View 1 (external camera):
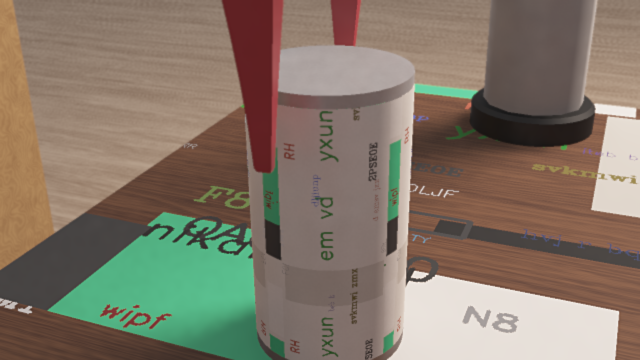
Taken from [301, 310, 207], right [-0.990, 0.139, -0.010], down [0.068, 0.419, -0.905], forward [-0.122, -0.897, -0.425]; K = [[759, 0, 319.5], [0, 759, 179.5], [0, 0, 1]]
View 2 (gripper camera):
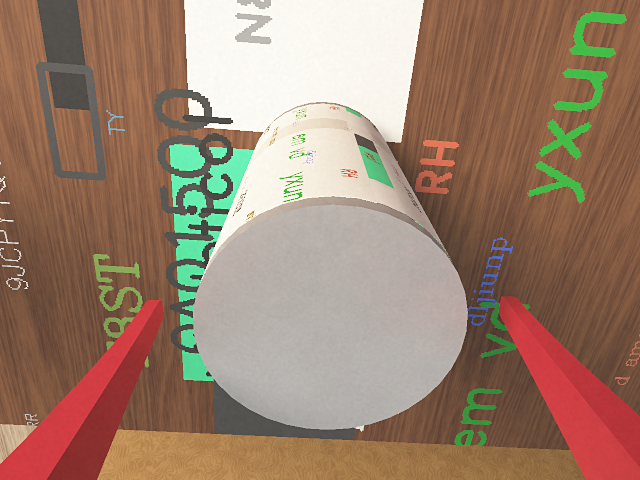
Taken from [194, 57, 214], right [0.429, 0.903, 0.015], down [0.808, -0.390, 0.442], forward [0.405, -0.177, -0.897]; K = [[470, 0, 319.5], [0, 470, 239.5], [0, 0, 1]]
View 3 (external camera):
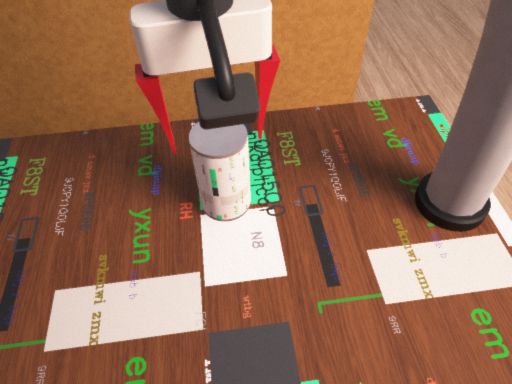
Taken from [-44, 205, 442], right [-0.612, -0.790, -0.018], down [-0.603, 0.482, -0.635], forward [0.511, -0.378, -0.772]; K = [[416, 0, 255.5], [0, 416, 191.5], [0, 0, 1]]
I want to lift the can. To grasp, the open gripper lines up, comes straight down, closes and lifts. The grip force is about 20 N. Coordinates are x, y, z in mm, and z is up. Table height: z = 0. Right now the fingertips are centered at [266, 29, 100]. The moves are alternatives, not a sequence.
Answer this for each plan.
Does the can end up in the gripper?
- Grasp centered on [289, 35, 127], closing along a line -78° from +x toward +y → No
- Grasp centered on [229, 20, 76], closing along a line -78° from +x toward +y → No
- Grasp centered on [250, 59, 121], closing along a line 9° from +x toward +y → No
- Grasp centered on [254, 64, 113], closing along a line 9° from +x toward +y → No
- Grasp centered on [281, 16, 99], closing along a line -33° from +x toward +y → No
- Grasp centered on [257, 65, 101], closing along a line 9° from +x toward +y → No
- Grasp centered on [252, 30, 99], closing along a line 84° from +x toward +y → Yes
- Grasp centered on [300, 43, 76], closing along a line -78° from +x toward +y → No
